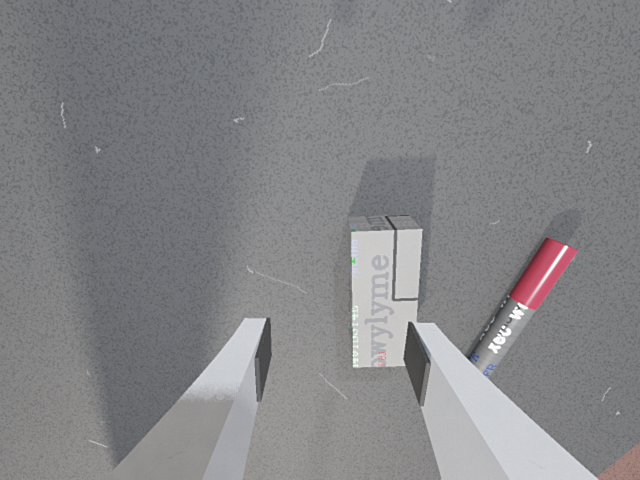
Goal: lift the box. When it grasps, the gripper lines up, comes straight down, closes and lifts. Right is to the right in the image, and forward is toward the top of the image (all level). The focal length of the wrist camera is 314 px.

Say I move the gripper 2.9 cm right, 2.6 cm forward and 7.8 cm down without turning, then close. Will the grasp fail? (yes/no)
yes

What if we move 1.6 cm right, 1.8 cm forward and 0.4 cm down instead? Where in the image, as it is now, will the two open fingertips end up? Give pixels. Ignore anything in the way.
(321, 281) and (458, 284)

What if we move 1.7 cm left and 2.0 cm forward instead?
(210, 279) and (353, 283)
